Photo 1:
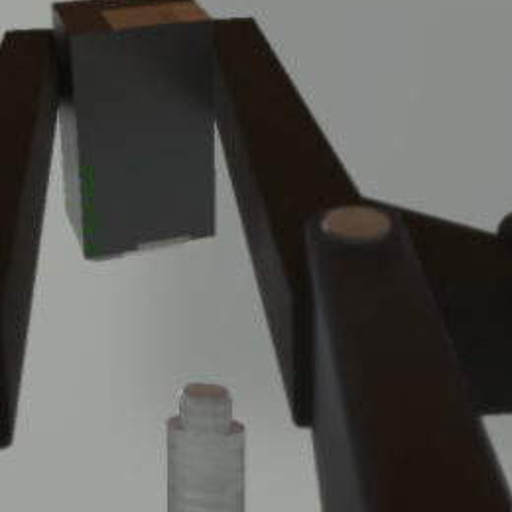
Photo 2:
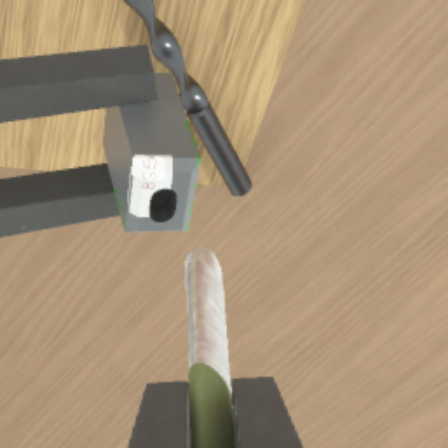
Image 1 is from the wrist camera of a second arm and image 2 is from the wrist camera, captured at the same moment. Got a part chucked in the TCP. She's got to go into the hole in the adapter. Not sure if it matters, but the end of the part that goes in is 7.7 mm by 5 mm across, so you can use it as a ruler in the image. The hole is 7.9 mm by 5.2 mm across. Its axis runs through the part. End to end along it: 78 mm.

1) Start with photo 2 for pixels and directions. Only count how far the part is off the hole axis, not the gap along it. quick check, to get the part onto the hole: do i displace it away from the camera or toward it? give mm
away from the camera, 8.8 mm

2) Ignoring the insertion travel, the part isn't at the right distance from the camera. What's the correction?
Move it farther from the camera.

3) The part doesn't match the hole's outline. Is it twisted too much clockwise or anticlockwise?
anticlockwise

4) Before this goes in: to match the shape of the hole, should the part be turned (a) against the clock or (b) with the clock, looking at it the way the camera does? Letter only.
b

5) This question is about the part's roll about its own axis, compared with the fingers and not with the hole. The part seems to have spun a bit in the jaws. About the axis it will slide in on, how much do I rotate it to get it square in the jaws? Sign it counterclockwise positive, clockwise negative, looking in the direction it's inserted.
-15.9°

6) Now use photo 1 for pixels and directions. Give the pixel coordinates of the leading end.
x=205, y=391

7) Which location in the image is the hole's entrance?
x=134, y=236

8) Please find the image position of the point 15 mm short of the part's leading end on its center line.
x=206, y=485

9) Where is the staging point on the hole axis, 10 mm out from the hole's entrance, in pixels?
x=136, y=301

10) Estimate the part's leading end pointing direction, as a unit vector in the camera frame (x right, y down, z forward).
[-0.01, -0.99, -0.17]

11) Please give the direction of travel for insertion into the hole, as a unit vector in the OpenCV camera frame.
[-0.03, -0.94, -0.34]

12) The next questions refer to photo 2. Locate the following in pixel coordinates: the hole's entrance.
x=162, y=205

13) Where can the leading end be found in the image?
x=203, y=262

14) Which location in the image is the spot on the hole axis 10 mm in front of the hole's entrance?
x=173, y=239

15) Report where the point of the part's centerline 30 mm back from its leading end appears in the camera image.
x=211, y=407

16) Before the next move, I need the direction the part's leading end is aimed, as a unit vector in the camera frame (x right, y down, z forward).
[-0.05, -0.80, 0.60]

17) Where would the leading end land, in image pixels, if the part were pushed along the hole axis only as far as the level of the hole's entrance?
x=171, y=162

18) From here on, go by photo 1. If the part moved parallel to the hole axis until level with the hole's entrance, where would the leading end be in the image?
x=202, y=223
